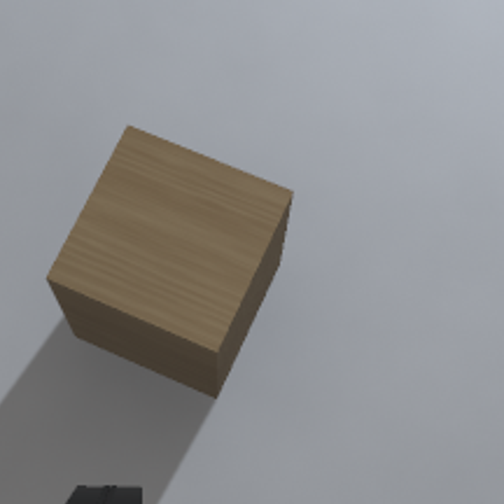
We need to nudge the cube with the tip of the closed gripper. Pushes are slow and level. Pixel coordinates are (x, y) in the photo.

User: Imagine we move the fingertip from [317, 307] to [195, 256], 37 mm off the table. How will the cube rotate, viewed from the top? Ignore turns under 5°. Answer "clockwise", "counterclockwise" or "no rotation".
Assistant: no rotation

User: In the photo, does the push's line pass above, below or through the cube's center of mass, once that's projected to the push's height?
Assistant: Through it

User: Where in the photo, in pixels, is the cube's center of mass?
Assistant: [175, 270]

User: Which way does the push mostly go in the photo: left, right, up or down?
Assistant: left
